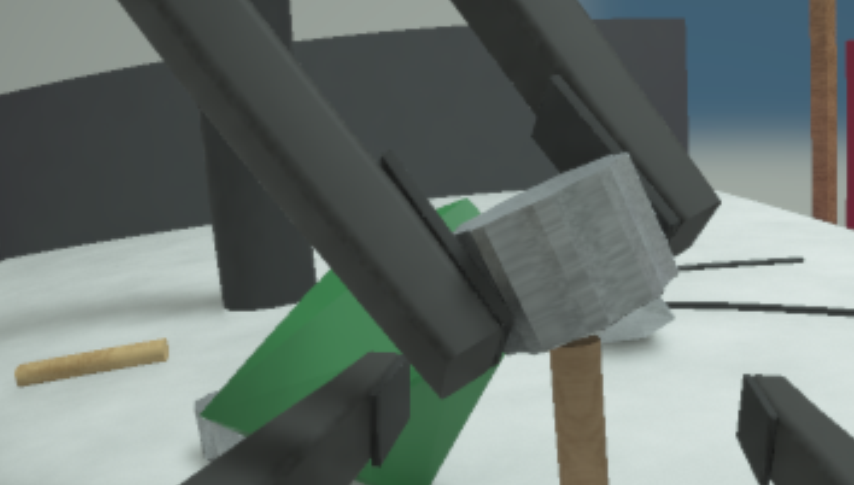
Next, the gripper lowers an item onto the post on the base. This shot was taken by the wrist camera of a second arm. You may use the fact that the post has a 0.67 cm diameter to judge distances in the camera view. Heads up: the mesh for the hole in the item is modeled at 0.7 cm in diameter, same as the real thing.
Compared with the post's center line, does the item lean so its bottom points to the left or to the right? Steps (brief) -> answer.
Bottom at (590, 310)
10 mm back along its center line: (556, 236)
If it were straight, that would be at (586, 229)
The difference has a component of 30.5 px to the left
At about 8.37 px/mm, that's 30.5 / 8.37 = 3.6 mm
Its back end leans asin(3.6 / 10) = 21° that way, so its bottom points to the right
So: right
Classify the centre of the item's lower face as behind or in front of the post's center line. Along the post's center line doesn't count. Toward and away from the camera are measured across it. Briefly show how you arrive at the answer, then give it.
Bottom at (590, 310), post at (574, 339)
Gap along the axis ≈ 4.7 mm
Pushed straight on, it lands at (592, 347)
Its miss has a component of 8.7 px toward the viewer
Scale that way ≈ 2.1 px/mm
Offset = 8.7 / 2.1 = 4.1 mm
So: in front
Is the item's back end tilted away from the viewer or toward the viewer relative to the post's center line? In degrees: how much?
0 deg
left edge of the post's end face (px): (548, 341)
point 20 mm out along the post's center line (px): (565, 183)
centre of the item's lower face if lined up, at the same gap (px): (572, 304)
